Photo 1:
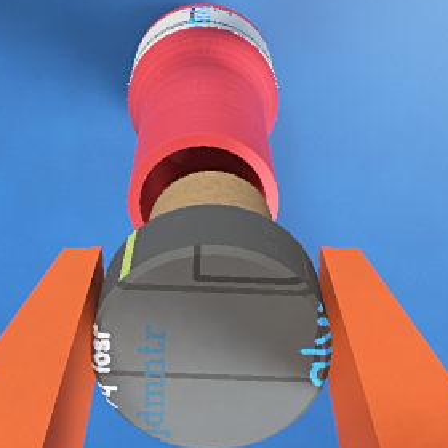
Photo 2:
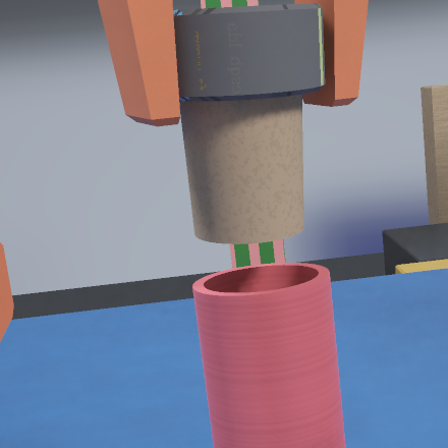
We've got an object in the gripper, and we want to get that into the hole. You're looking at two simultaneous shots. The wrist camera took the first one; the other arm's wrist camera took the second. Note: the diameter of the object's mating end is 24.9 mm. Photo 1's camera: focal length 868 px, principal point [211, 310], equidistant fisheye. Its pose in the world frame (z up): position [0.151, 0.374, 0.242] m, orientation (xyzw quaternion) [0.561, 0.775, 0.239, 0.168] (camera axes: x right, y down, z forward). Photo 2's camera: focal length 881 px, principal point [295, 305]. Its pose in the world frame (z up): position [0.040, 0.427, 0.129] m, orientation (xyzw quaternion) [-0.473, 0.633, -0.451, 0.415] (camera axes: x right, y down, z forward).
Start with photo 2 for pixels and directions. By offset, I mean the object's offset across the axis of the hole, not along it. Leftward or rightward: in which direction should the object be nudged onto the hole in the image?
Rightward
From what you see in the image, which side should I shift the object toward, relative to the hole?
The right
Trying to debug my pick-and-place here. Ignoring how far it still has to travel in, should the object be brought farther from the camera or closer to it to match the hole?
Farther
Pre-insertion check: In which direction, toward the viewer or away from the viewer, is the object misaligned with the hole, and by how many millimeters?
Toward the viewer, 1 mm
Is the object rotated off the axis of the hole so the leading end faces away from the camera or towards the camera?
away
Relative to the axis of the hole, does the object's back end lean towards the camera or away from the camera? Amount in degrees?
towards, 4.2°
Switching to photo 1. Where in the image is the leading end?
[211, 229]
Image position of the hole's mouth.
[202, 204]
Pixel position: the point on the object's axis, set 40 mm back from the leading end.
[211, 339]
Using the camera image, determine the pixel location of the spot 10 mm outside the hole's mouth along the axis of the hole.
[202, 228]
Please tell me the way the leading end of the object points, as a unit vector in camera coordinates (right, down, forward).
[0.00, -0.49, 0.87]
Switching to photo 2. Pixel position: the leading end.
[249, 230]
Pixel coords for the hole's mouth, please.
[261, 278]
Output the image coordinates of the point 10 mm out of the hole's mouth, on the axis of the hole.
[256, 233]
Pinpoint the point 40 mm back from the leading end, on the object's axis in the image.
[236, 36]
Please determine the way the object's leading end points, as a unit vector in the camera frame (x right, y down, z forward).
[0.05, 0.95, 0.32]
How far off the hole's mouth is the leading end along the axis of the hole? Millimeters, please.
11 mm
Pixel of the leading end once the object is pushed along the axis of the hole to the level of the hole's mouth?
[255, 279]
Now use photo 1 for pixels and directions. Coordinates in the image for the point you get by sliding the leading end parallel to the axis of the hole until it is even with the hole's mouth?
[210, 203]
